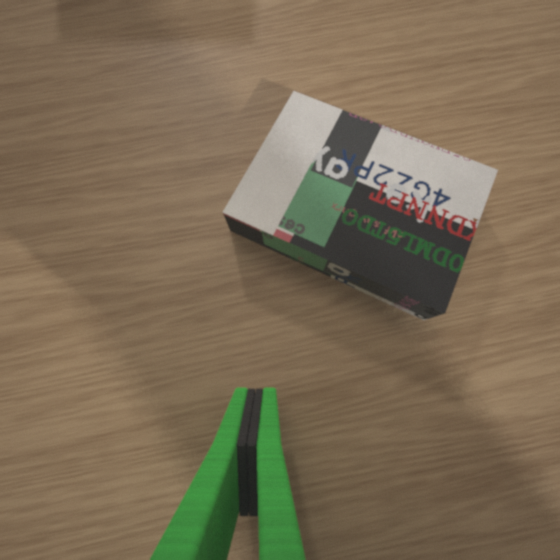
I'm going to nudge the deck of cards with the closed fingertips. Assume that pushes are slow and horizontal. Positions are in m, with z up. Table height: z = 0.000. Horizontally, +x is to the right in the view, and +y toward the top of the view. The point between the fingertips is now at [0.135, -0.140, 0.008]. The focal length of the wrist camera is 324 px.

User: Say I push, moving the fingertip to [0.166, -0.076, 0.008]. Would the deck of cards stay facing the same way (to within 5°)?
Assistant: Yes

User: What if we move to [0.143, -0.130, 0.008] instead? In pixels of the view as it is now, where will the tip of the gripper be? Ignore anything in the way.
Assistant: [278, 385]

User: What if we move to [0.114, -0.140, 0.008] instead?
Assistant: [195, 417]

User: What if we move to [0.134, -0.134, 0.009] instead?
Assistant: [252, 397]
